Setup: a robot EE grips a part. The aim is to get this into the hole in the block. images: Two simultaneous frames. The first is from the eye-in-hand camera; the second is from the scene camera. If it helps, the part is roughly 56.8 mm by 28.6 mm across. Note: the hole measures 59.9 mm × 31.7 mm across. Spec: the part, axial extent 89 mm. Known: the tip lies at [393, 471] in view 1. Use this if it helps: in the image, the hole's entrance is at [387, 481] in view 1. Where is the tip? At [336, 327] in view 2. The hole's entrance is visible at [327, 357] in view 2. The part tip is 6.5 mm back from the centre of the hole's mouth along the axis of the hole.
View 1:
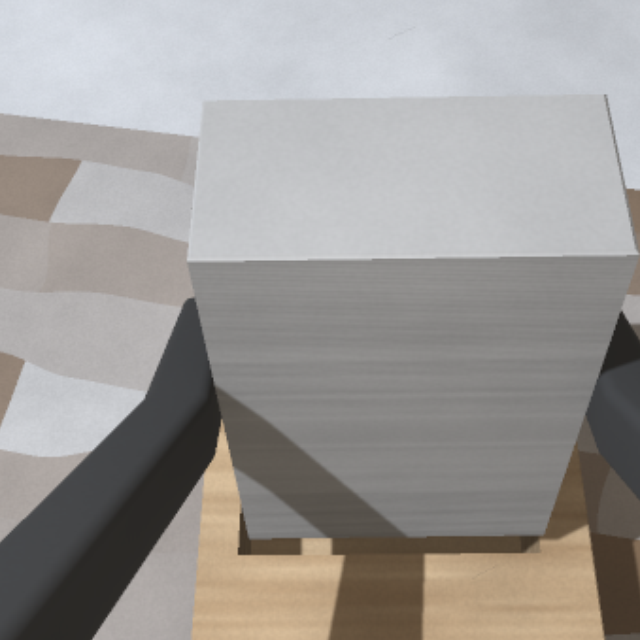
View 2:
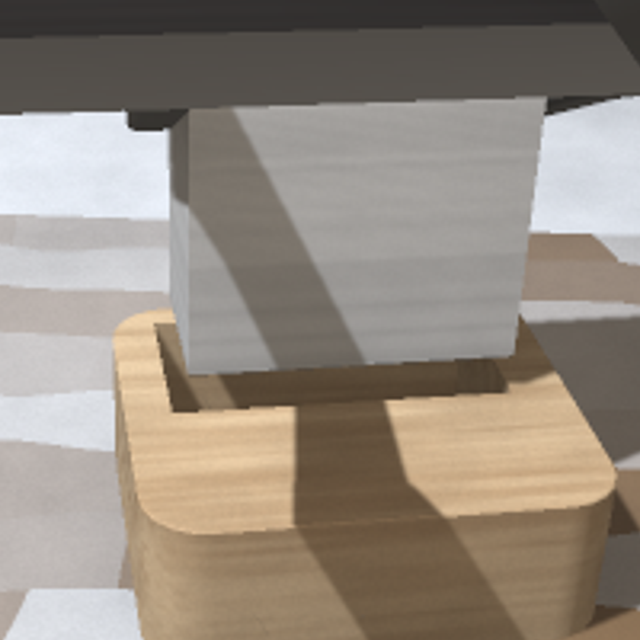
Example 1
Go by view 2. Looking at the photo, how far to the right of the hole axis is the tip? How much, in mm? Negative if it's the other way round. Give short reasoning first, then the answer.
Tip at [336, 327], hole at [327, 357]
Gap along the axis ≈ 6.5 mm
Pushed straight in, it lands at [335, 359]
Its miss has a component of 7.7 px to the right
Scale that way ≈ 5.53 px/mm
Offset = 7.7 / 5.53 = 1.4 mm
Answer: 1.4

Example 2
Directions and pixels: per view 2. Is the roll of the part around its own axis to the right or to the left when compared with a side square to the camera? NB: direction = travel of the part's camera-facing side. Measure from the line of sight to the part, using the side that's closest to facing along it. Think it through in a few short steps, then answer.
Across its tip, its midline runs from [181, 336] to [487, 319]
Square to the camera, that would run from [181, 318] to [493, 336]
So it's rolled about 13° to the right
Answer: Right

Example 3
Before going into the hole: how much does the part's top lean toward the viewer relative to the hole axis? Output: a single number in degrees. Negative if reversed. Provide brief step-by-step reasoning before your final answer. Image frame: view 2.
Tip at [336, 327]
30 mm back along its center line: [346, 171]
If it were straight, that would be at [346, 171]
The difference has a component of 0.0 px away from the viewer
At about 2.38 px/mm, that's 0.0 / 2.38 = 0.0 mm
Its top leans asin(0.0 / 30) = 0° that way
Answer: 0

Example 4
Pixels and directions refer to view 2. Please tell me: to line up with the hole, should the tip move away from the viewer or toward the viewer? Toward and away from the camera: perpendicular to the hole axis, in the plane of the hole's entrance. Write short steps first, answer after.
View 2: tip at [336, 327], hole at [327, 357]
View 1: tip at [393, 471], hole at [387, 481]
Let g be the gap along the axis, d the offset away from view 2's camera, and s the offset to the right in view 2
s ≈ 1.4 mm
In view 2 it looks 5.3 mm out along the axis: 0.87 g + 0.5 d = 5.3
In view 1 it looks 2.1 mm out along the axis: 0.44 g + 0.89 d - 0.15 s = 2.1
Solving: g = 6.4 mm, d = -0.6 mm
Answer: Away
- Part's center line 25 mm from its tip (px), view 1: [396, 409]
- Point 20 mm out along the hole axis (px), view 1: [388, 435]
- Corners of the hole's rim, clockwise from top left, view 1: [245, 415], [524, 412], [540, 552], [237, 555]
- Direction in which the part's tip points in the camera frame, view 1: [0.02, 0.57, 0.82]
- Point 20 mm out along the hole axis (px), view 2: [333, 257]
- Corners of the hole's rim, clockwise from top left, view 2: [153, 323], [464, 307], [512, 392], [172, 413]
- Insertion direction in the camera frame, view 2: [-0.03, 0.85, 0.53]
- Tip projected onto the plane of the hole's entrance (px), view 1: [393, 485]
